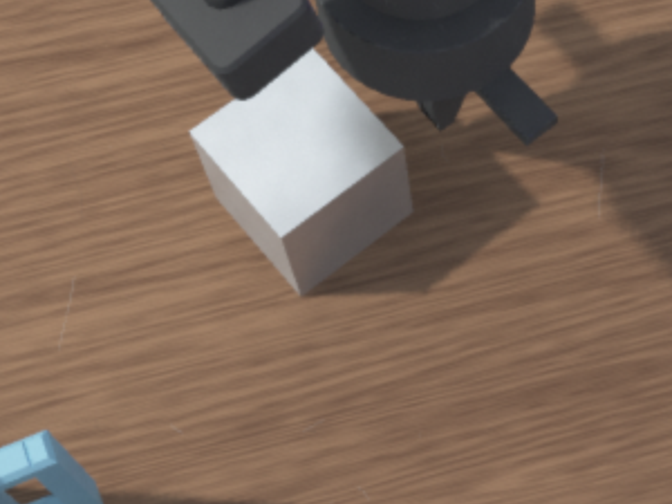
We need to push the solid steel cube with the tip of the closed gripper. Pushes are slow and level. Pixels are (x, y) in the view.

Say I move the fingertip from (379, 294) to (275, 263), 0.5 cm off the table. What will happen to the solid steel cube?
It slides, and turns clockwise by about 35° (seen from above).
